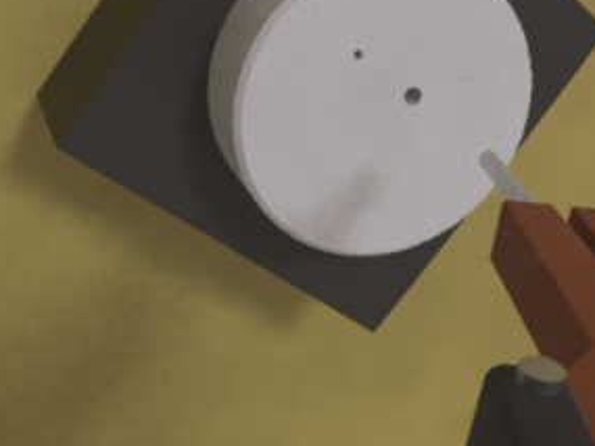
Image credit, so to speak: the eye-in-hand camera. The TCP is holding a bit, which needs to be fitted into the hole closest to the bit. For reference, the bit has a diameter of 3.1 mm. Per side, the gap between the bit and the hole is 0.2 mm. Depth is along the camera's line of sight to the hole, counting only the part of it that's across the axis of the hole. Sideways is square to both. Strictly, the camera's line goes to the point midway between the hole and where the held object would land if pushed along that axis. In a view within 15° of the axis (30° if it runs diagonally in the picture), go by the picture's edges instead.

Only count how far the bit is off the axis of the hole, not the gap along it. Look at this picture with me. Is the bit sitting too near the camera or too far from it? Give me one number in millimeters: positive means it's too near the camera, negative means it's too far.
-1 mm
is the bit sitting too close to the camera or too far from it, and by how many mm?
too far from the camera, 1 mm
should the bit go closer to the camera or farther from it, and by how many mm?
closer to the camera, 1 mm
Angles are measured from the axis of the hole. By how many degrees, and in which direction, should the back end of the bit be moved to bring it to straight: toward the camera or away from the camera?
10.2°, away from the camera
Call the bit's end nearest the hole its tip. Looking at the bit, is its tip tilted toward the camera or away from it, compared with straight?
away
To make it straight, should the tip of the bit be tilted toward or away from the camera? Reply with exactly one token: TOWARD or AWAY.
TOWARD
